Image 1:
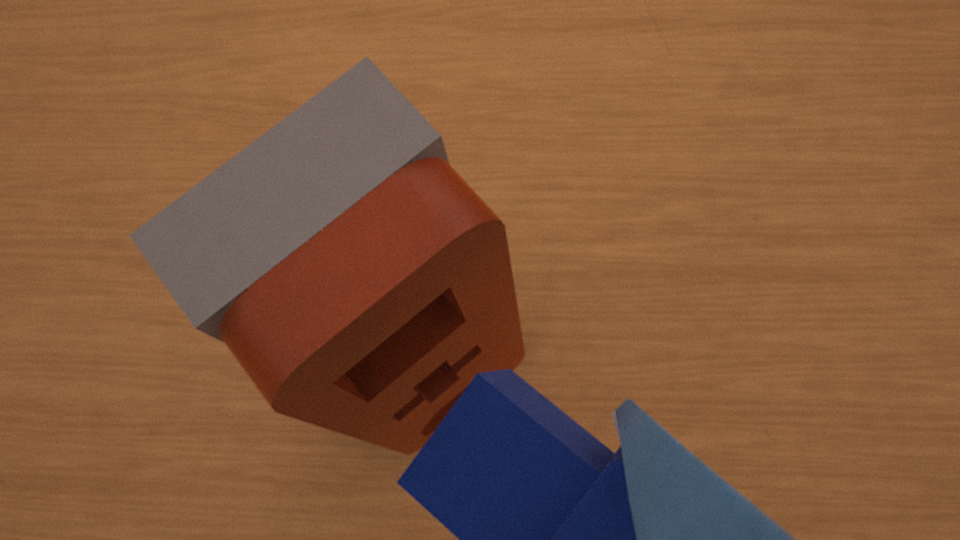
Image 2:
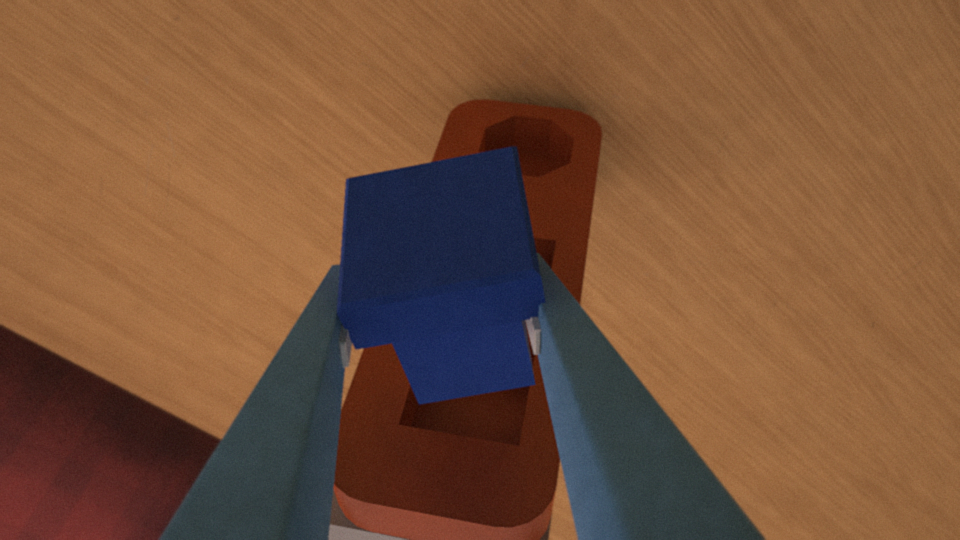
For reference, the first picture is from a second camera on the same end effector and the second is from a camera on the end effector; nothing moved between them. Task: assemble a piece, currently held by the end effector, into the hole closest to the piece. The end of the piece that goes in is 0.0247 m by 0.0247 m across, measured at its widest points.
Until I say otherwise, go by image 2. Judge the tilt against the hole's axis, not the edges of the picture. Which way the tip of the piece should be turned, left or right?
It should be turned to the left.
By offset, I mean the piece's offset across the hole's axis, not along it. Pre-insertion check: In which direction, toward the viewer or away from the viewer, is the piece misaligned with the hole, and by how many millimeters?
Toward the viewer, 2 mm
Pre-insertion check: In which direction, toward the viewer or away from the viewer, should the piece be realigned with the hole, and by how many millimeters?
Away from the viewer, 2 mm
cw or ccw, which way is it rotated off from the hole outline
ccw
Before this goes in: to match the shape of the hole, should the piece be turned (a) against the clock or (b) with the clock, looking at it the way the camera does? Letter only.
b
